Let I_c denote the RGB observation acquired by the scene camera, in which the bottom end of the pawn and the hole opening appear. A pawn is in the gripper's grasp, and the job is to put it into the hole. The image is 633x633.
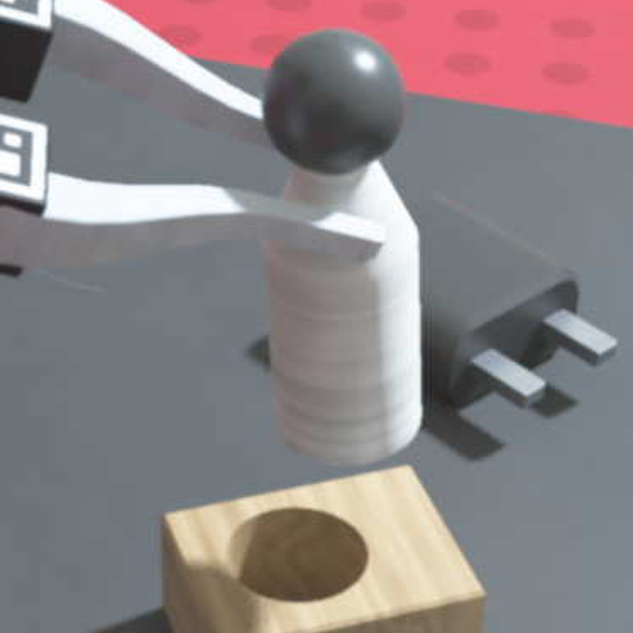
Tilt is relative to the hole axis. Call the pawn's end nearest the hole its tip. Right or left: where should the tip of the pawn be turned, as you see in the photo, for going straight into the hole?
left
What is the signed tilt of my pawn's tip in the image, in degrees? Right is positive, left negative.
3.8°
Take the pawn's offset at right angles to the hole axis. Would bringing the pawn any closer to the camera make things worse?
No
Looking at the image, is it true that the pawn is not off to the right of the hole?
No
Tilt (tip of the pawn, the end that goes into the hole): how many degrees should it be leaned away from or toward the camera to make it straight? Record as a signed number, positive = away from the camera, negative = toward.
-2.2°
